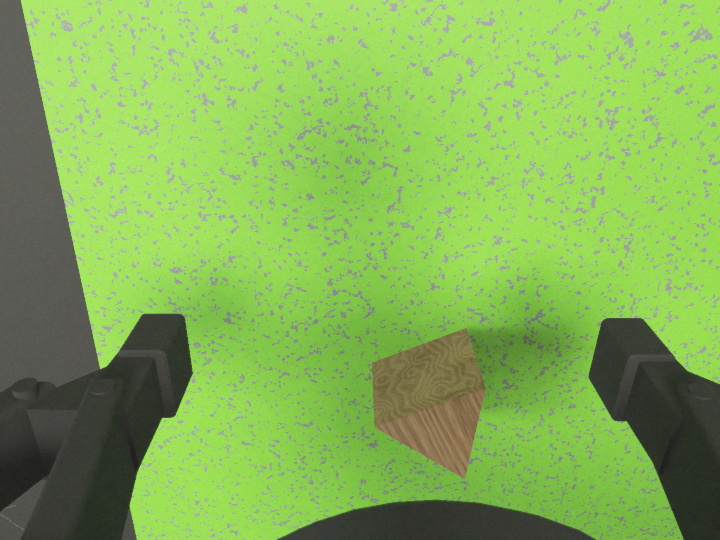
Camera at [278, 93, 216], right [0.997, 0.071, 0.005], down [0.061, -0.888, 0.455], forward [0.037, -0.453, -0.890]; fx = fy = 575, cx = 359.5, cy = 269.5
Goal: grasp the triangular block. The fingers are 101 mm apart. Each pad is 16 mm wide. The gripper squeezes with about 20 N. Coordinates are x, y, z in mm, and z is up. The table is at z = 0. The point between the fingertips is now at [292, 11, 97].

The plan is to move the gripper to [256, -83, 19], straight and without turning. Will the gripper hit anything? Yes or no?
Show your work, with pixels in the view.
Path of the gripper's tip: [392, 347] to [280, 415]
Height above the table: 97 mm to 19 mm
After 90 mm, a finger hits the triangular block at [432, 420].
Answer: Yes
